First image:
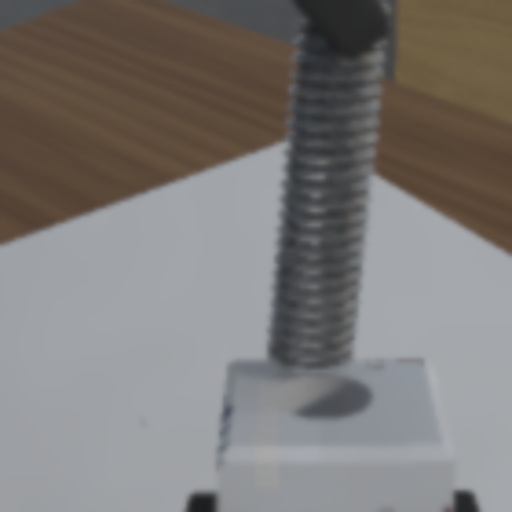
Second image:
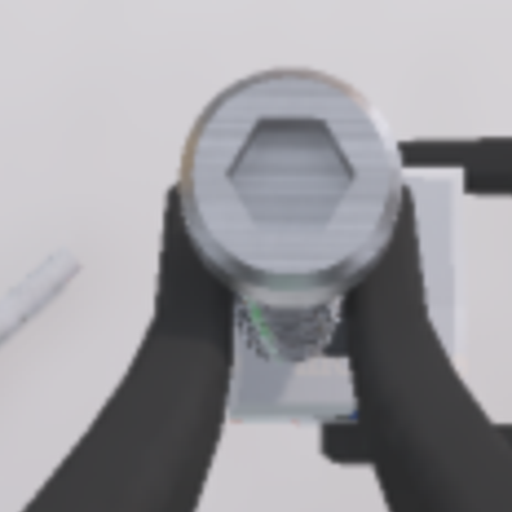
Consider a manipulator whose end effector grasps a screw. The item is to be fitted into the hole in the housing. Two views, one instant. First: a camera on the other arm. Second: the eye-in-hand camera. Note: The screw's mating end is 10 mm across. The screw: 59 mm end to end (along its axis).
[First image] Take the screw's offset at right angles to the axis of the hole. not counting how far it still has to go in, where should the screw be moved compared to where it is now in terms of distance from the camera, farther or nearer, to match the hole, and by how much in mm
nearer, 4.9 mm
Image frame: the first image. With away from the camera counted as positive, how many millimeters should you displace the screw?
-4.9 mm
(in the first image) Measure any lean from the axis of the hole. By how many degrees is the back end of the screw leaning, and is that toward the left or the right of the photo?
5°, toward the right.
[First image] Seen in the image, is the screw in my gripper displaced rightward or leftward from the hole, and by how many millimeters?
Leftward, 1.5 mm
